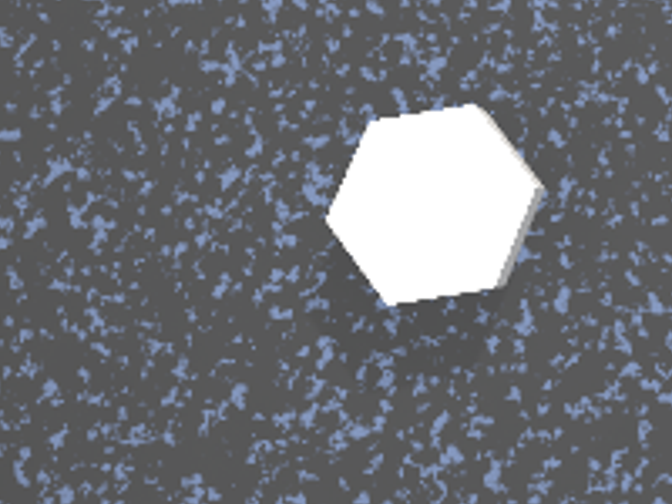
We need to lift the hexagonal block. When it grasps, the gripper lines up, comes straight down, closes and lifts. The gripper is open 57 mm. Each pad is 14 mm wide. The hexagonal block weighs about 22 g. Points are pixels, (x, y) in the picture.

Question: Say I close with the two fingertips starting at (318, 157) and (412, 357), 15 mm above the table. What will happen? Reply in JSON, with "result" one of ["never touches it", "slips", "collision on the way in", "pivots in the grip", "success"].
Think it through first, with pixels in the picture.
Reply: Way in: clear.
Between the pads: nothing. They close 3 mm short of it.
Answer: {"result": "never touches it"}
